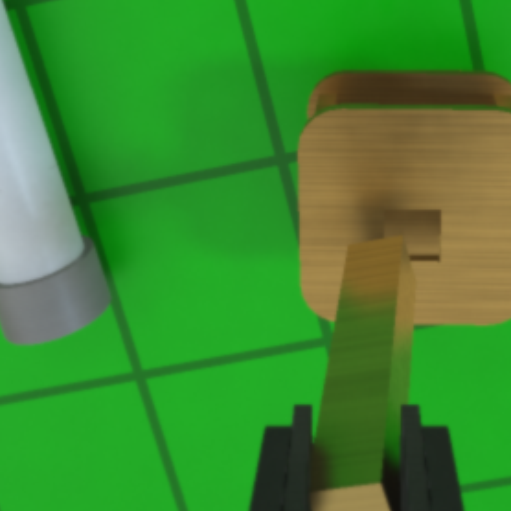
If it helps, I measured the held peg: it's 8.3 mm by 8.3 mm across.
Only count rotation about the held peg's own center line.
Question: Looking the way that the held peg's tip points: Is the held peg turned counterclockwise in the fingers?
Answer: Yes
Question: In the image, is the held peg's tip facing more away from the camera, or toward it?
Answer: Away
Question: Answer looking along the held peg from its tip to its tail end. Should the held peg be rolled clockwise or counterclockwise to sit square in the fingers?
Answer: Counterclockwise
